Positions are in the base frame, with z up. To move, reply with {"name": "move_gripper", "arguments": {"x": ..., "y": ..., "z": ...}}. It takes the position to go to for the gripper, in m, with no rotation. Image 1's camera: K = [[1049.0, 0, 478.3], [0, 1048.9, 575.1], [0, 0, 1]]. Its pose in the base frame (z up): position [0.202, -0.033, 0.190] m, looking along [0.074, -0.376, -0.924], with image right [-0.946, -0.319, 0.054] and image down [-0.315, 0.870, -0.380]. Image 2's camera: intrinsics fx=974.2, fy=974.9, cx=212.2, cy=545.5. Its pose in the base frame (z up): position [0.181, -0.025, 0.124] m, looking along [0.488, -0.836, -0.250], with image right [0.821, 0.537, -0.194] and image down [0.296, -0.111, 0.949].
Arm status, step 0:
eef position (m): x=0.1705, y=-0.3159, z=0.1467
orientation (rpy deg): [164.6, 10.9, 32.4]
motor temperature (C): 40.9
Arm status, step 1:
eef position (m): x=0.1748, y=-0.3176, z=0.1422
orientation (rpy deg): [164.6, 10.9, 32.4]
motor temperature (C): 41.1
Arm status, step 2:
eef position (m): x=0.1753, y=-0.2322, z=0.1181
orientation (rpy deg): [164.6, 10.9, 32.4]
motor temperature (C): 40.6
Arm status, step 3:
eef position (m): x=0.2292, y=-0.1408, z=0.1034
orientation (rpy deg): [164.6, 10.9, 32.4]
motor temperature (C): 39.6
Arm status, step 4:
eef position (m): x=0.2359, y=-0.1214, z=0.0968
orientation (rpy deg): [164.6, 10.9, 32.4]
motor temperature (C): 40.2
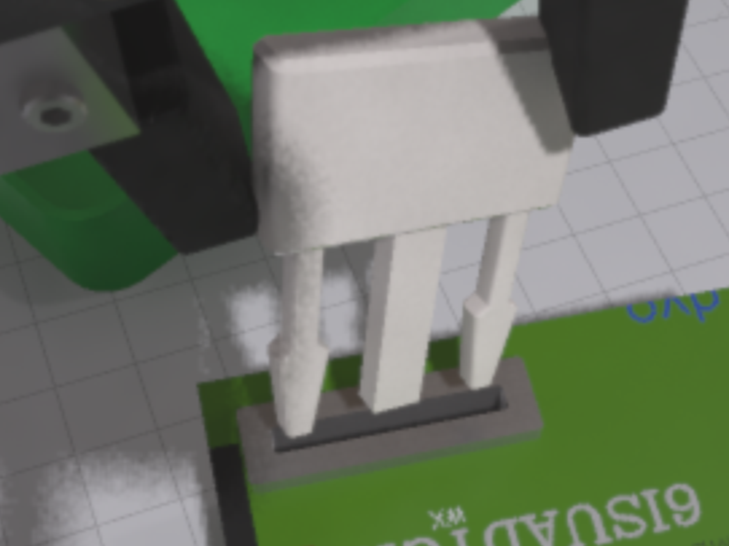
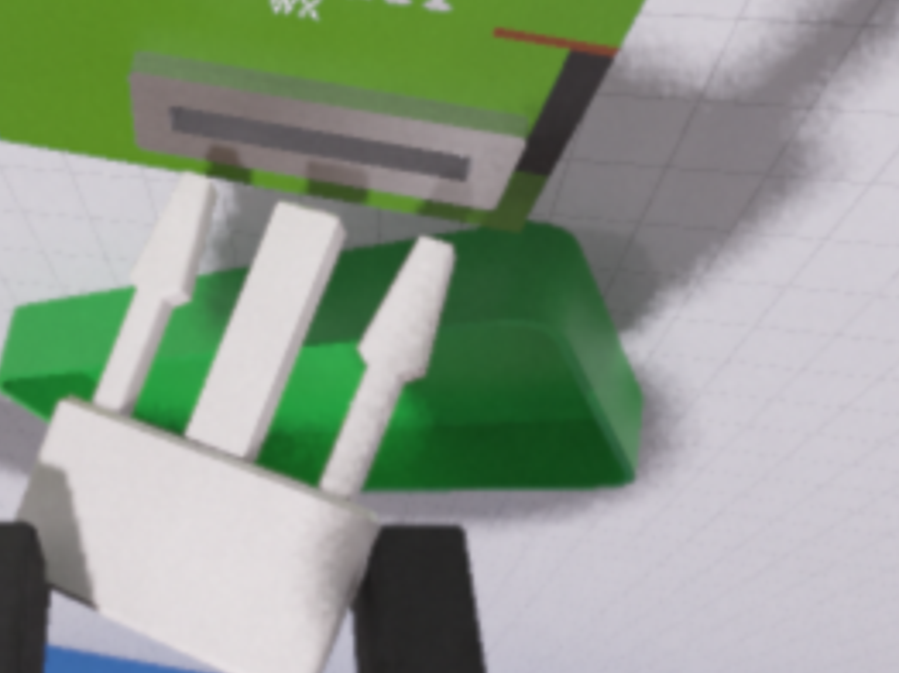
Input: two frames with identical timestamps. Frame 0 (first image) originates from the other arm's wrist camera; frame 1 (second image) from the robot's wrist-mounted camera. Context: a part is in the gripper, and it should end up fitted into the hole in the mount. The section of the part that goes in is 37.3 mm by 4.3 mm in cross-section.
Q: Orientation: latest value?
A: [164.6, 10.9, 32.4]
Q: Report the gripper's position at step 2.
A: x=0.1753, y=-0.2322, z=0.1181
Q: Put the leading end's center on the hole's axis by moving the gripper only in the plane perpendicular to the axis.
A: {"name": "move_gripper", "arguments": {"x": 0.2375, "y": -0.1258, "z": 0.0968}}
